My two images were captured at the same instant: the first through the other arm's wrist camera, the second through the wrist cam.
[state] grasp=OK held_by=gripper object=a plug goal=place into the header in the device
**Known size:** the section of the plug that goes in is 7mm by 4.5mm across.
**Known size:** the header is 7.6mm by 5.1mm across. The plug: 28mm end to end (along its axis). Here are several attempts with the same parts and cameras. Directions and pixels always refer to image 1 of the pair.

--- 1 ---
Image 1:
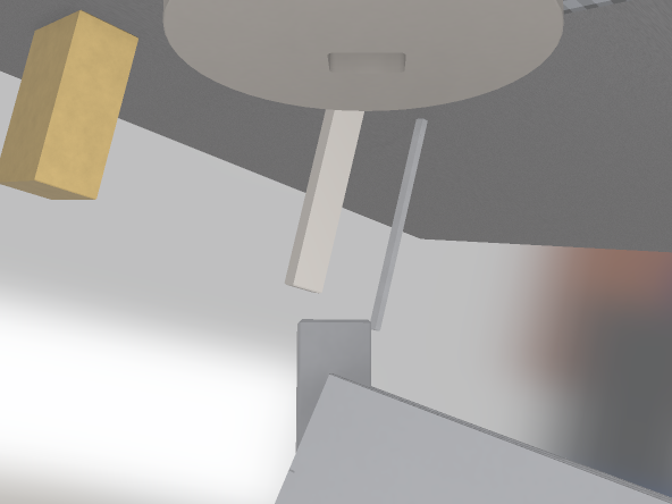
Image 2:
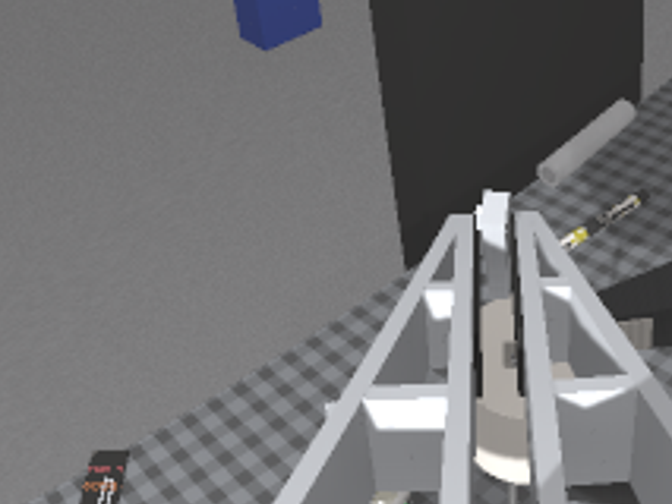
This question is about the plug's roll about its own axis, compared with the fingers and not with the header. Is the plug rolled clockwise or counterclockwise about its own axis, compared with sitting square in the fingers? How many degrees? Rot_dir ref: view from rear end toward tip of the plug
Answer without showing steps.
8° clockwise
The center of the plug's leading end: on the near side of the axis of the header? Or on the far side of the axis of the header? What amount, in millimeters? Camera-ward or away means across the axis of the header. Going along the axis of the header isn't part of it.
3 mm to the far side
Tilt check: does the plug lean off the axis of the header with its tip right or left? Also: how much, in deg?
0°
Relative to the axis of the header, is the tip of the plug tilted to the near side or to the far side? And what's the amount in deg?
1° to the near side
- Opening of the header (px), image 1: [366, 63]
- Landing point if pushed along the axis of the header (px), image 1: [334, 73]
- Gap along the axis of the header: 25 mm

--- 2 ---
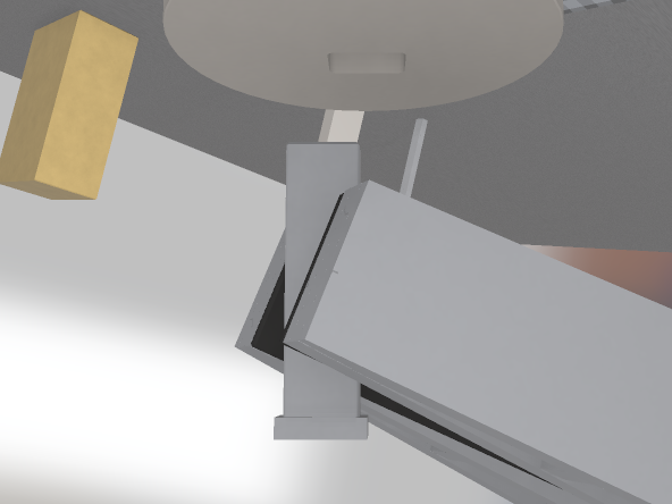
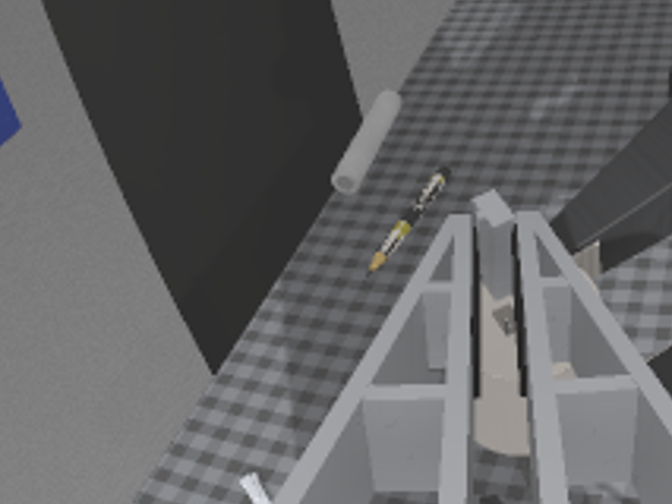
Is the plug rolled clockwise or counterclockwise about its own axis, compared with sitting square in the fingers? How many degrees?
28° counterclockwise
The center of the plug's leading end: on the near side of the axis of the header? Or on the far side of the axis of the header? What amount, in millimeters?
1 mm to the far side
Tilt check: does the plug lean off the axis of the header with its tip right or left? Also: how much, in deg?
0°
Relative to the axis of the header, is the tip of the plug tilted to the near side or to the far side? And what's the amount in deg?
0°
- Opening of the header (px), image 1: [366, 63]
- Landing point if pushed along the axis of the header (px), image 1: [324, 64]
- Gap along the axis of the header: 8 mm

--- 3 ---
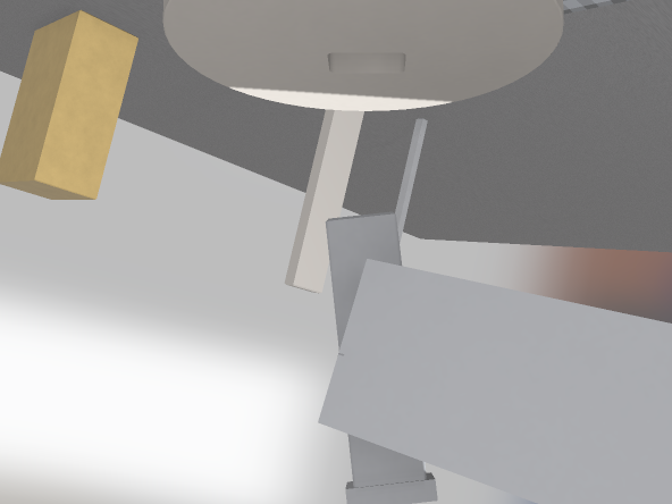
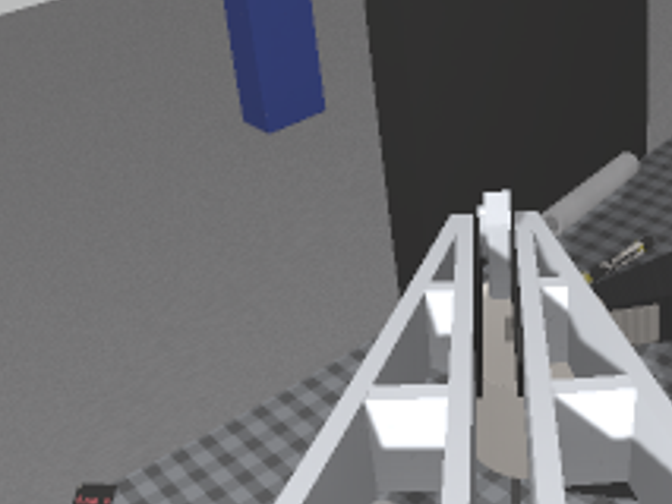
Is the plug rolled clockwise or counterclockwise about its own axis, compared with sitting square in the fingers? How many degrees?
0°
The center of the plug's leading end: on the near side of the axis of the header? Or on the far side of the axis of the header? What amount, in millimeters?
3 mm to the far side
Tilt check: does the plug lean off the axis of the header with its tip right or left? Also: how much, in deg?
6° left
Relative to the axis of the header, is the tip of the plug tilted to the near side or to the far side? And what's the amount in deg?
0°
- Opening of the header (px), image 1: [366, 63]
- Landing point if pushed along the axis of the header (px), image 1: [361, 75]
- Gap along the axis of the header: 15 mm

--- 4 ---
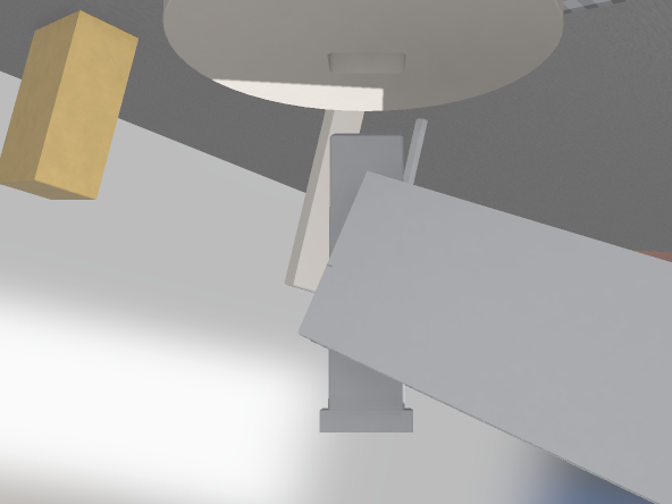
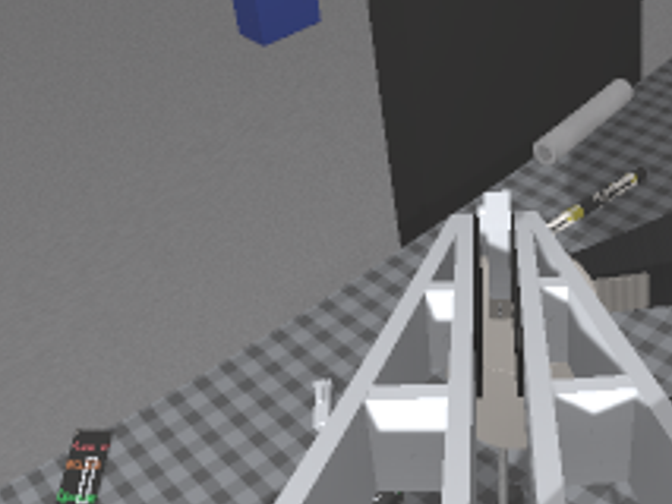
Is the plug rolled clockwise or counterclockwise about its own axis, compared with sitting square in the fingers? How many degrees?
0°
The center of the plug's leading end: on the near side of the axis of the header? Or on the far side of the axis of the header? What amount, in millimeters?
0 mm
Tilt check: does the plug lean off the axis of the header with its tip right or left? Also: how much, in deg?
0°
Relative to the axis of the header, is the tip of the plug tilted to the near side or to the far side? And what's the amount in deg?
0°
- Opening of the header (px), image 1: [366, 63]
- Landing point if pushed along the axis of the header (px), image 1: [366, 63]
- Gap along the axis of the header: 8 mm

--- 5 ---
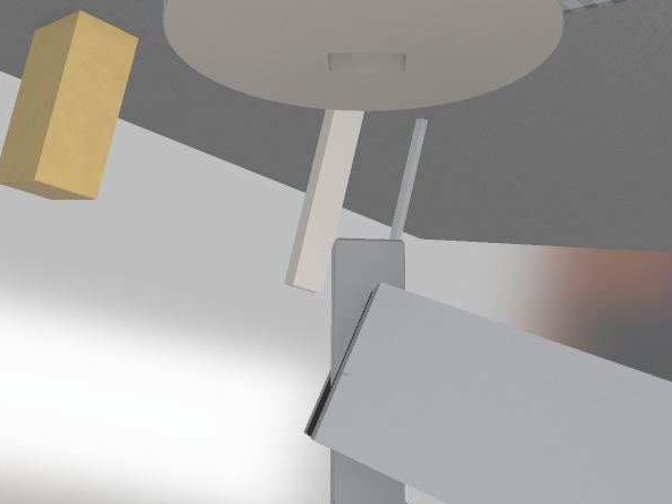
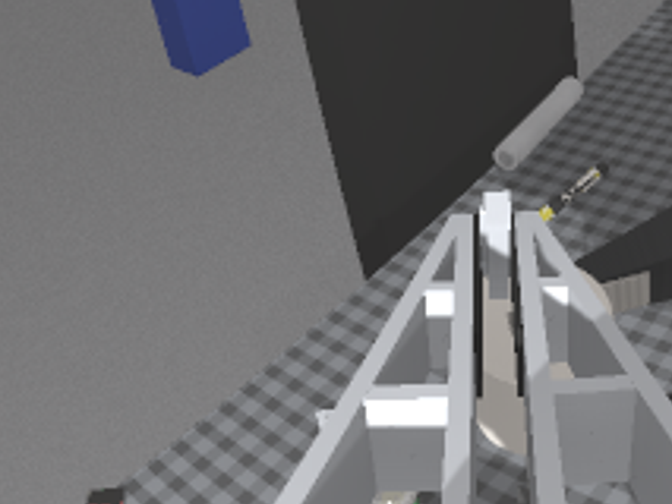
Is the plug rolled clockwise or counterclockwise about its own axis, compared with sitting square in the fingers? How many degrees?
0°
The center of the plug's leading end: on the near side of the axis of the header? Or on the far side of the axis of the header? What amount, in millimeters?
4 mm to the far side
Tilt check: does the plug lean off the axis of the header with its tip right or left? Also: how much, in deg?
0°
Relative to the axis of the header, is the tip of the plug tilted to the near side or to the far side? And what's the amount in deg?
3° to the far side
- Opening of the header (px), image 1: [366, 63]
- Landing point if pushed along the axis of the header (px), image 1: [367, 79]
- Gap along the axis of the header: 17 mm
